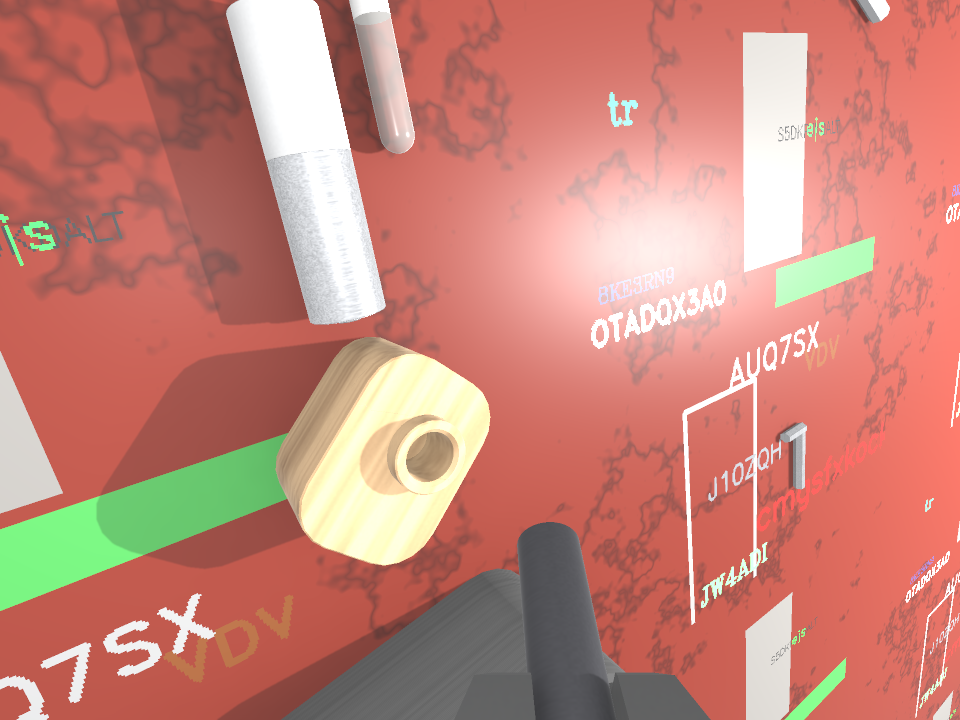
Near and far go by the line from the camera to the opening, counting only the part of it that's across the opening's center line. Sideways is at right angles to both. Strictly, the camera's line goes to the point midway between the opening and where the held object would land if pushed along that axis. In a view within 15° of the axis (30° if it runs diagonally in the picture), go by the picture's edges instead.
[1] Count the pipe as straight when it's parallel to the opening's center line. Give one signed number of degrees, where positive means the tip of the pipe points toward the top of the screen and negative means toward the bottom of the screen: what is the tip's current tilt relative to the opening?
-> 33

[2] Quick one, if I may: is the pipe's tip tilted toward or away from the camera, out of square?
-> Away

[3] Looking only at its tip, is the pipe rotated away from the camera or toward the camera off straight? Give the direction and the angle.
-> Away from the camera, 10°

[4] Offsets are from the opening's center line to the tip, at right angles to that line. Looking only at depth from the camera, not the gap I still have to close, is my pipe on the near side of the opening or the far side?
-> It's on the near side.
